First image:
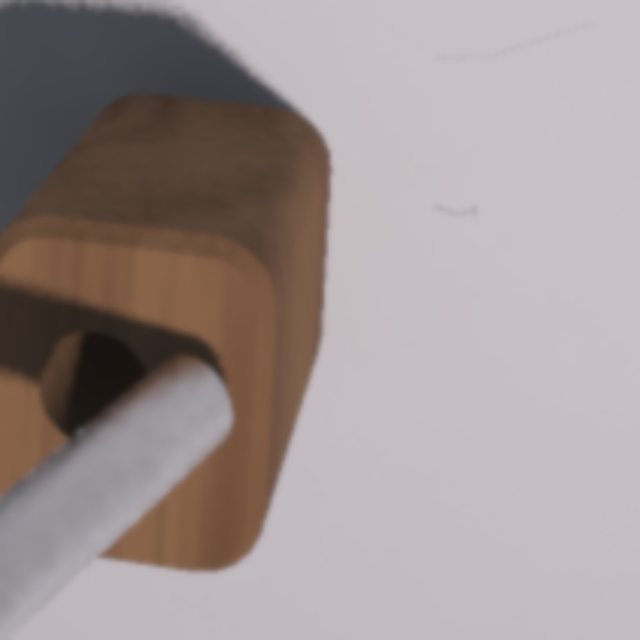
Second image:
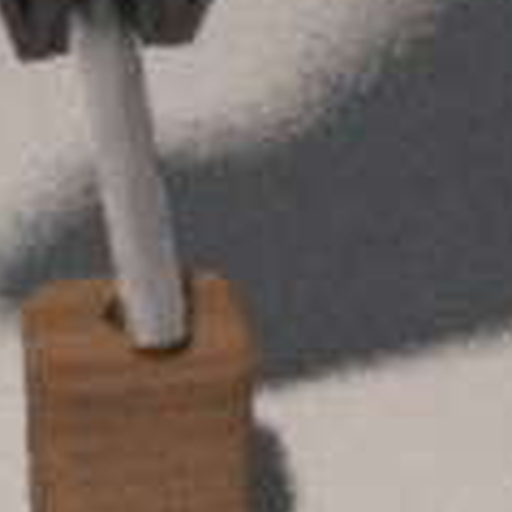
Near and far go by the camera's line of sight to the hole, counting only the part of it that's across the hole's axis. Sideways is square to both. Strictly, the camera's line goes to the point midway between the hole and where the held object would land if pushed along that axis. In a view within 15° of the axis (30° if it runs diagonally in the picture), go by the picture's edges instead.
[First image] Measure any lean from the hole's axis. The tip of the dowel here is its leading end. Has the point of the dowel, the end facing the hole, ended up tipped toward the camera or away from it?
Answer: Toward the camera
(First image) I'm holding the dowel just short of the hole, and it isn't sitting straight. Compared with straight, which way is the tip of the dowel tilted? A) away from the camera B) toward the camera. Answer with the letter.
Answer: B
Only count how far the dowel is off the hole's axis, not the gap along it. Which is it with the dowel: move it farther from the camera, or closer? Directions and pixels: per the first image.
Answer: Move it farther from the camera, 4.3 mm.
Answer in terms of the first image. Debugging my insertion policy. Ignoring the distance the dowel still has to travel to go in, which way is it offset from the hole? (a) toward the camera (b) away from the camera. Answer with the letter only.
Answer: a
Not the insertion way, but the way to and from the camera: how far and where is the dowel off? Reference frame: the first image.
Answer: 4.3 mm too close to the camera
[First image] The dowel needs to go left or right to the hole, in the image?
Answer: Left
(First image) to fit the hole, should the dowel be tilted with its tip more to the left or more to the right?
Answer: left
